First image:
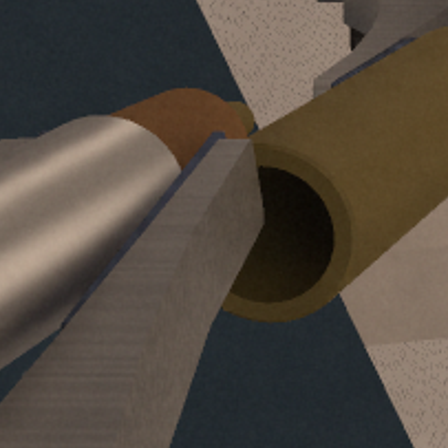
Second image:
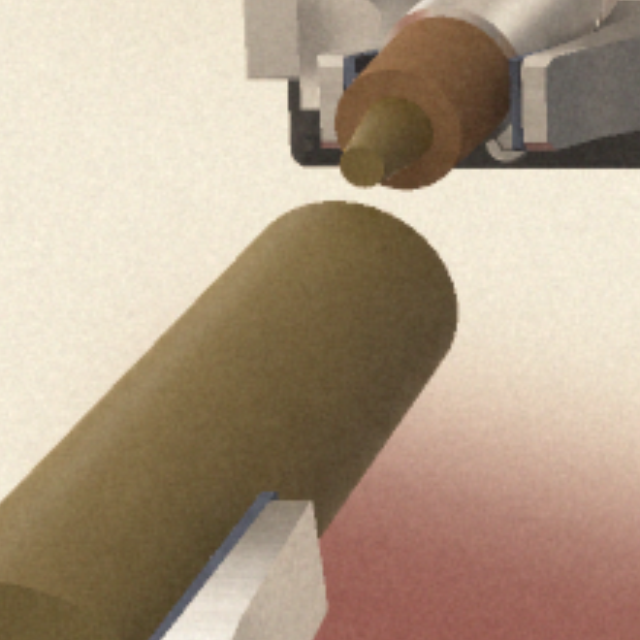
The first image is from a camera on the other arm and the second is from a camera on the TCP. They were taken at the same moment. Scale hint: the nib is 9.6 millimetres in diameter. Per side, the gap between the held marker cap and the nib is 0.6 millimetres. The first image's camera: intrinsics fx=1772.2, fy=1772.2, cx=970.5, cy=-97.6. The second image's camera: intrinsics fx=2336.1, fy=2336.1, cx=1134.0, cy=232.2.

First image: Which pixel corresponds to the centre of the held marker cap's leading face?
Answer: (264, 234)
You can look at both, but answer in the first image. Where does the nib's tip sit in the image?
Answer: (235, 119)
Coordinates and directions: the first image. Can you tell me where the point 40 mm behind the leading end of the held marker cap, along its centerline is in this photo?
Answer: (437, 110)
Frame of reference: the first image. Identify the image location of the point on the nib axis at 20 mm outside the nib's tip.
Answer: (338, 59)
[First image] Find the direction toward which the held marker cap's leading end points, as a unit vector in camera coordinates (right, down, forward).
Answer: [-0.03, 0.12, -0.99]
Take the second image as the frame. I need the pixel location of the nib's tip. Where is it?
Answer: (361, 167)
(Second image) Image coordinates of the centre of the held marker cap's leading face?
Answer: (351, 298)
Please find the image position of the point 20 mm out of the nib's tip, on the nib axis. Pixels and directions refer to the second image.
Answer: (242, 287)
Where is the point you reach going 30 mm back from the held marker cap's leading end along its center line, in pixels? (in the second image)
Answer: (166, 525)
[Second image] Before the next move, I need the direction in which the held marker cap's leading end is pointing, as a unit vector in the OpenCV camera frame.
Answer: [0.03, -0.39, 0.92]
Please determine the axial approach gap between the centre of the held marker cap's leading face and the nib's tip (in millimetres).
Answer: 0.3 mm
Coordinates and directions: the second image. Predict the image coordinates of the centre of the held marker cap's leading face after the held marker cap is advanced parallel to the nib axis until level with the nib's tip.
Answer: (353, 297)
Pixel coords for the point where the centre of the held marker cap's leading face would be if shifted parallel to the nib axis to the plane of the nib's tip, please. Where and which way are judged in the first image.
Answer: (262, 236)
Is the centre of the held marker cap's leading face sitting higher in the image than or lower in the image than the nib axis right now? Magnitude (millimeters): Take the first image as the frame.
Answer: Lower, 9.2 mm
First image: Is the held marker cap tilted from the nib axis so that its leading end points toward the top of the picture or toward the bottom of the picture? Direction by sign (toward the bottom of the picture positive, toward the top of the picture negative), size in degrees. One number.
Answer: -1
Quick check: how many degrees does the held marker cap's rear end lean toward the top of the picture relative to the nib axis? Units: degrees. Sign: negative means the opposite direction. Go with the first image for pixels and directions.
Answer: -1
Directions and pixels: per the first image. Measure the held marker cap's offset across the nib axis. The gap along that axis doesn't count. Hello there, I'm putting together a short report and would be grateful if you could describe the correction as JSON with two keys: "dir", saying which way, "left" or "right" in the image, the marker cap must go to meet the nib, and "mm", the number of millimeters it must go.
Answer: {"dir": "left", "mm": 1.6}
